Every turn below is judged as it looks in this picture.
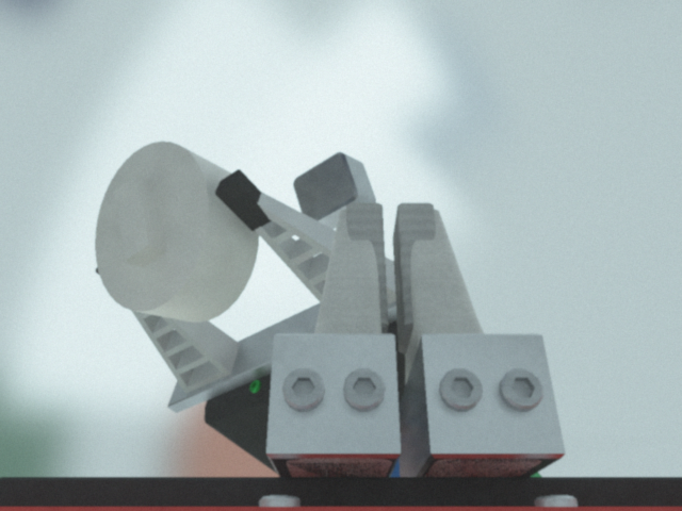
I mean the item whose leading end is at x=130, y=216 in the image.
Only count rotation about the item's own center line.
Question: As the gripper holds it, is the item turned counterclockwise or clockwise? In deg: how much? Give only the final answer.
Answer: Counterclockwise, 5°
